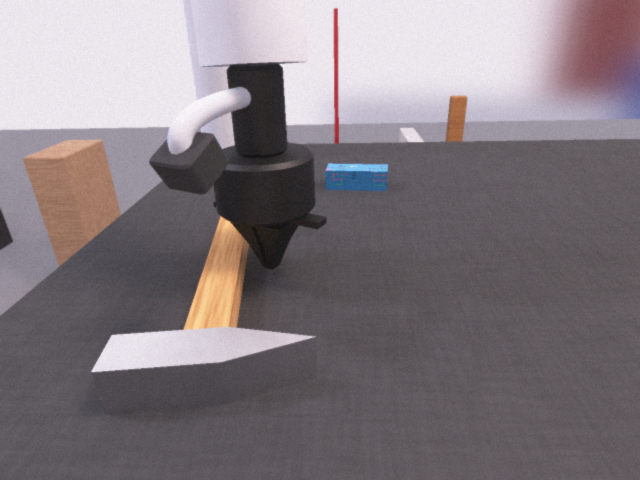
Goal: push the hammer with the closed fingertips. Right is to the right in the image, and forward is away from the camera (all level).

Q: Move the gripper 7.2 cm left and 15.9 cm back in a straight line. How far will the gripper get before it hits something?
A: About 2.1 cm
